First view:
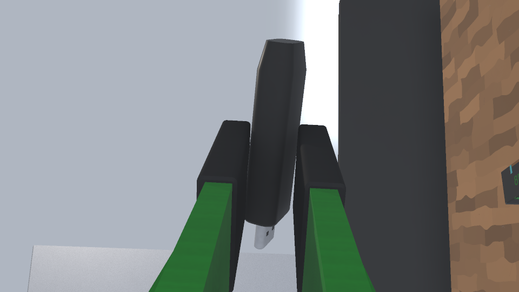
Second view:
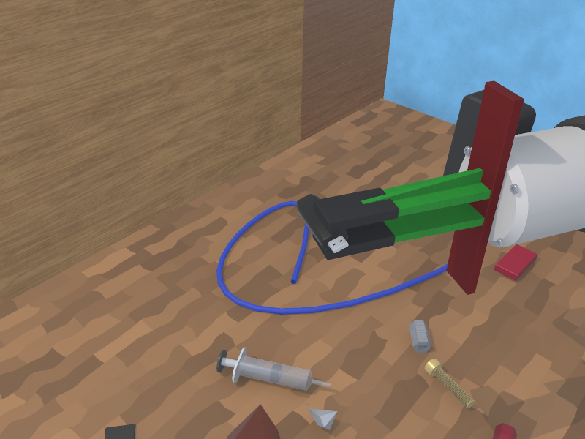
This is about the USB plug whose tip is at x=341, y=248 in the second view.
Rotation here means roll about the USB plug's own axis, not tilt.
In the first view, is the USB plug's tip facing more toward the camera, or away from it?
away
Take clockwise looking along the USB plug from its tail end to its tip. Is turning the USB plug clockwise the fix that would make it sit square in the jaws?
no
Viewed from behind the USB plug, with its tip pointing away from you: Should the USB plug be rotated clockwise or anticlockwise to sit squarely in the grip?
anticlockwise
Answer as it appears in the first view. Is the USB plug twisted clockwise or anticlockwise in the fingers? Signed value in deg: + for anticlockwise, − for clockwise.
-19.9
